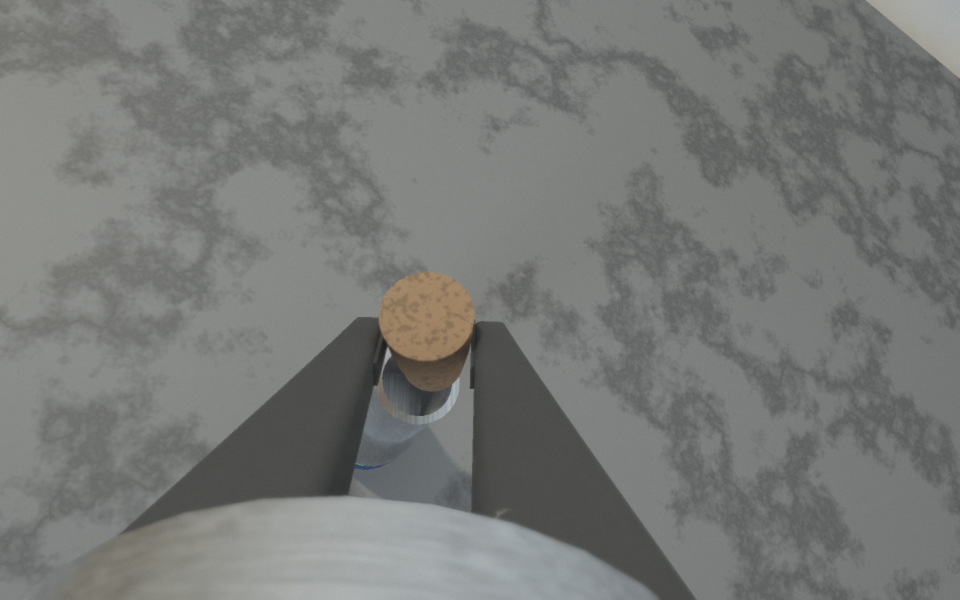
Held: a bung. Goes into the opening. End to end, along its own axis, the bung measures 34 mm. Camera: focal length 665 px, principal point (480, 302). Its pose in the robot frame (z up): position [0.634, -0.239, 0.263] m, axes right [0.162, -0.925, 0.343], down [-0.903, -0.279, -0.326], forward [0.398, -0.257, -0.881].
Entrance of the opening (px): (417, 380)
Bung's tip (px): (432, 361)
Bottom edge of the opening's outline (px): (416, 415)
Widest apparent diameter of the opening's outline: 72 px
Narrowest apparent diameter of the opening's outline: 68 px
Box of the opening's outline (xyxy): [382, 345, 451, 415]
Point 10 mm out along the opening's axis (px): (427, 371)
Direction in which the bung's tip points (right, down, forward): [-0.03, 0.38, 0.92]
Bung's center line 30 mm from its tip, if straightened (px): (469, 328)
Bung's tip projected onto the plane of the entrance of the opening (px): (416, 375)
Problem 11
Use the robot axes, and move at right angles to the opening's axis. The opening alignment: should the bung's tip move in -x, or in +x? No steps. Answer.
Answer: -x
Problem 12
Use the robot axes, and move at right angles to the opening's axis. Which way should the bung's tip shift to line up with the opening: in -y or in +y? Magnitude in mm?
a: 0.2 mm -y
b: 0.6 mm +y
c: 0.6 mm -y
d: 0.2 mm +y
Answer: c
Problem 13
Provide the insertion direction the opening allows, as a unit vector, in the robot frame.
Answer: [0.00, 0.00, -1.00]
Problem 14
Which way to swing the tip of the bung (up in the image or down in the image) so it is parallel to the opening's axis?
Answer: Up
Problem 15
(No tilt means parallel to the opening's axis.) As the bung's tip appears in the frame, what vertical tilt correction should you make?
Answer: Tip tilted up
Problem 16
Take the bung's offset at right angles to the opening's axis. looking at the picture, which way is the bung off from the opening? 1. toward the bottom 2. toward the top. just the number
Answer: 2
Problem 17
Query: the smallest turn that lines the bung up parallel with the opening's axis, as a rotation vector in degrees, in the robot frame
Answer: [19, 1, 0]
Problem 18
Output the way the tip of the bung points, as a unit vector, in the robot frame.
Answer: [0.02, -0.32, -0.95]
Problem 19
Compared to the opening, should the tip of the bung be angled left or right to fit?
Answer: Left.
